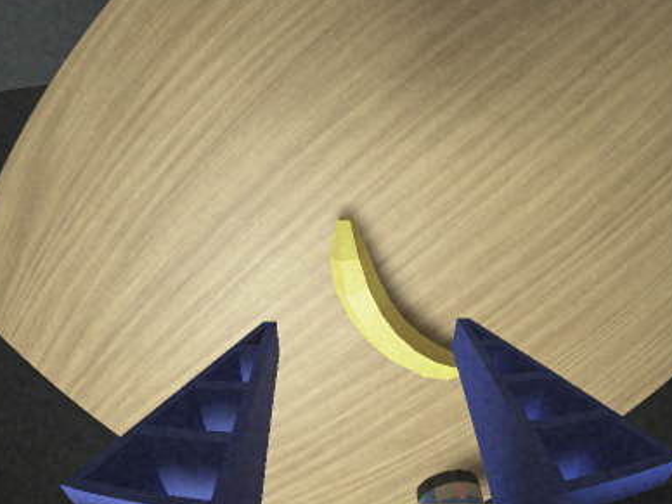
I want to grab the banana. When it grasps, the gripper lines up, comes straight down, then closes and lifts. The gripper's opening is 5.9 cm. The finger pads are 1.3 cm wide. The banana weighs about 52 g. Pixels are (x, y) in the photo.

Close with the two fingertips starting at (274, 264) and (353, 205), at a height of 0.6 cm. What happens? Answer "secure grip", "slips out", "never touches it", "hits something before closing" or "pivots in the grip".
slips out
